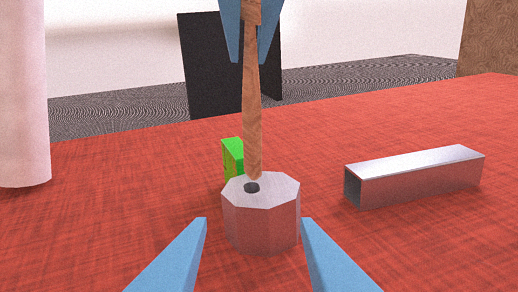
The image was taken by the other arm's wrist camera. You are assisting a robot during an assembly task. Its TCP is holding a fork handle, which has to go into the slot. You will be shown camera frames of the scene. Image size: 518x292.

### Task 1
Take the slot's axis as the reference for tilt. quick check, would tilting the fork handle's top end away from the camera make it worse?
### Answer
no
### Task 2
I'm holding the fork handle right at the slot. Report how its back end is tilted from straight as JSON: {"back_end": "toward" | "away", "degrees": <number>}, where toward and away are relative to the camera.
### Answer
{"back_end": "toward", "degrees": 11}
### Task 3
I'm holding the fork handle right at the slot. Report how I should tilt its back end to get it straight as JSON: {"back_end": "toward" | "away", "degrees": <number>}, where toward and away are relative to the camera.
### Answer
{"back_end": "away", "degrees": 11}
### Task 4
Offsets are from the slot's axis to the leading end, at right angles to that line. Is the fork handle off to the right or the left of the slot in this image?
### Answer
The right
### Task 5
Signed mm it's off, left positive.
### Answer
-1.4 mm
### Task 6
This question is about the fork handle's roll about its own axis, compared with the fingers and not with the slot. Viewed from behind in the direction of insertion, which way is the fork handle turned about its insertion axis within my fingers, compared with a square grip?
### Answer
Anticlockwise
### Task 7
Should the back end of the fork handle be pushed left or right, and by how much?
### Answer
Left, 2°
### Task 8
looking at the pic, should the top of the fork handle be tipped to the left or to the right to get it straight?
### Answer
left
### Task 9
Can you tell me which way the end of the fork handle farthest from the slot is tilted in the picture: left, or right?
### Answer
Right
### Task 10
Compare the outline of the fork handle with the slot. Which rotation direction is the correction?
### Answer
Clockwise
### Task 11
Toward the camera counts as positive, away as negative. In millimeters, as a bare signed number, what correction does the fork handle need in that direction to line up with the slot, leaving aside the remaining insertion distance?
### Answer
-4.7
